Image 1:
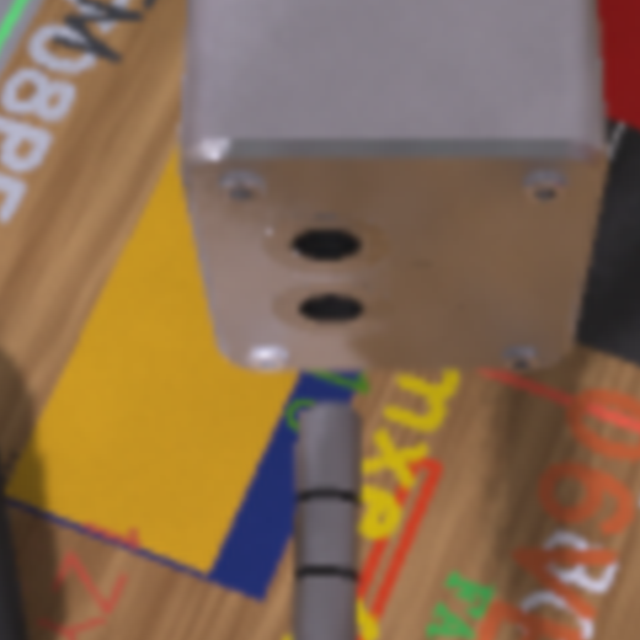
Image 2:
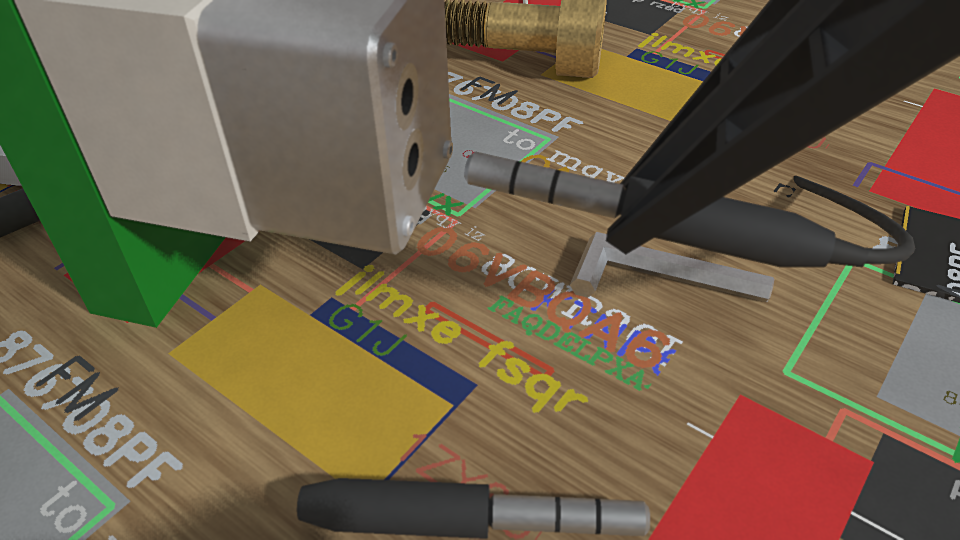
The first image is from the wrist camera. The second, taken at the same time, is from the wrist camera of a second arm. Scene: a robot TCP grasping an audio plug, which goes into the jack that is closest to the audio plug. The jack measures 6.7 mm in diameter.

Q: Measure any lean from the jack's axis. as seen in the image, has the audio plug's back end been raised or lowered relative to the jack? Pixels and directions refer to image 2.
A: it's been lowered.

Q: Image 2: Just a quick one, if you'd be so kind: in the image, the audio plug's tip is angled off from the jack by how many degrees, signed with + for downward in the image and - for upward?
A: -4°

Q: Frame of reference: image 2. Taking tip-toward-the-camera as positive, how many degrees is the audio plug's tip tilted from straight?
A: 2 degrees

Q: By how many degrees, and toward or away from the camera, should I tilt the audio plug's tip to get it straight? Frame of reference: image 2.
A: 2 degrees, away from the camera.
